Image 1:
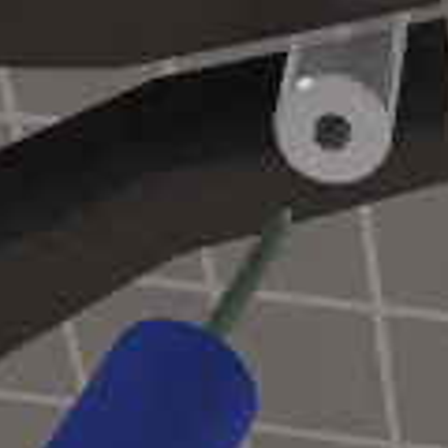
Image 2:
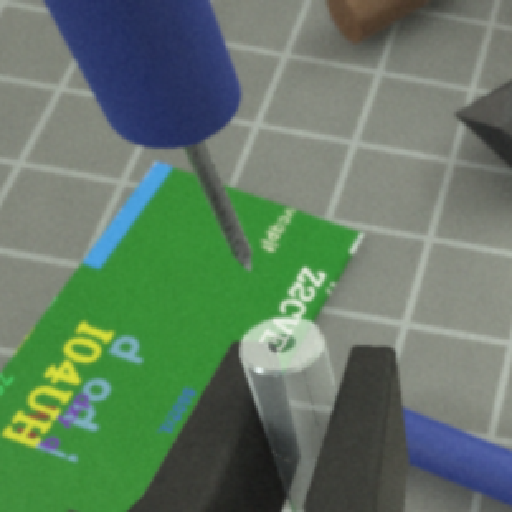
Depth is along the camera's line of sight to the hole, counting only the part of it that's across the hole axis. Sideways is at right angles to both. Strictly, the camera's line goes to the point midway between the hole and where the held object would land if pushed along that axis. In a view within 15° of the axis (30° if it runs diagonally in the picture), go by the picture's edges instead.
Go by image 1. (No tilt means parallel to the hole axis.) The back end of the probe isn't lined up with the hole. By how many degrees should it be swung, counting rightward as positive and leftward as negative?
+12°
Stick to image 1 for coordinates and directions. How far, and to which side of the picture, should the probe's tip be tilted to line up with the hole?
12° to the left
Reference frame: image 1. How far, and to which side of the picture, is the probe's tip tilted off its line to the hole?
12° to the right
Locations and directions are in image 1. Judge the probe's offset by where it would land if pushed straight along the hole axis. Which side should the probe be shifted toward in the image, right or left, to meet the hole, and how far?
Right, 2.0 mm
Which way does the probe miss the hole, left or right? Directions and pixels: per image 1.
left
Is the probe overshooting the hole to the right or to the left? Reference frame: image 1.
left
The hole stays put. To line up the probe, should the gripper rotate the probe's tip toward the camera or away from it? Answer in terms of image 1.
Rotate the tip 6° away from the camera.
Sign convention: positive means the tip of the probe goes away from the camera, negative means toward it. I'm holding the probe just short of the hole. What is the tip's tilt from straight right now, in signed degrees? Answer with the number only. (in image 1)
-6
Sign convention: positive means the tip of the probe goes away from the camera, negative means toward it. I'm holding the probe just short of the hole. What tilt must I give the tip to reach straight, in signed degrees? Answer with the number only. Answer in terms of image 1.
6
